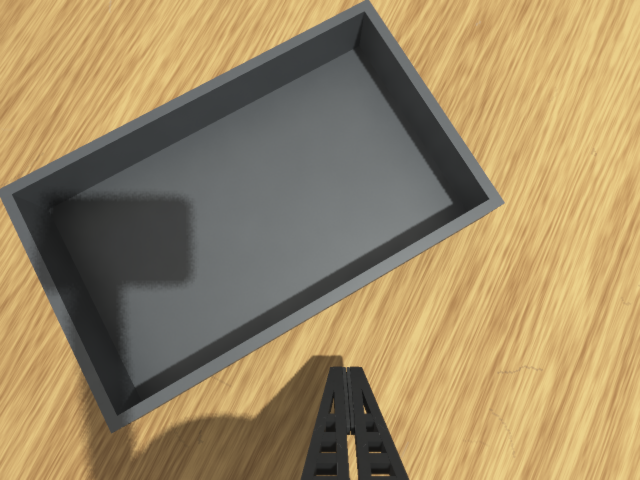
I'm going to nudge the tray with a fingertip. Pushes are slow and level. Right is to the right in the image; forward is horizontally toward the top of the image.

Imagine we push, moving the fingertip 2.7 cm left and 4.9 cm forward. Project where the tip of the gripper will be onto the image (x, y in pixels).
[270, 232]

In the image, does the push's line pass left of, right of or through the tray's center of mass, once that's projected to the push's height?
Through it

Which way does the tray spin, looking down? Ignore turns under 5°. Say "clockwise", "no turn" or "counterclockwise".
no turn
